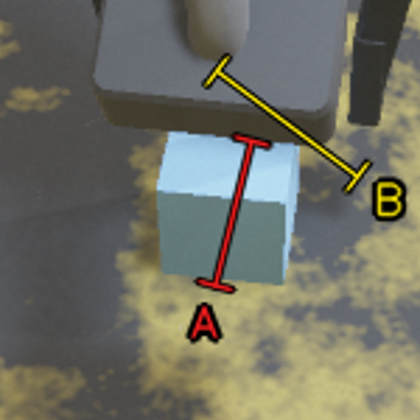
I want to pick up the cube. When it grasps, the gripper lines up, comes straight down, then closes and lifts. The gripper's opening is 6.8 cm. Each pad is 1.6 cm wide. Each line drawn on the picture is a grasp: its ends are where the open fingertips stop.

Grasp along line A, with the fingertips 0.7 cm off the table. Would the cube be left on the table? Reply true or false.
false
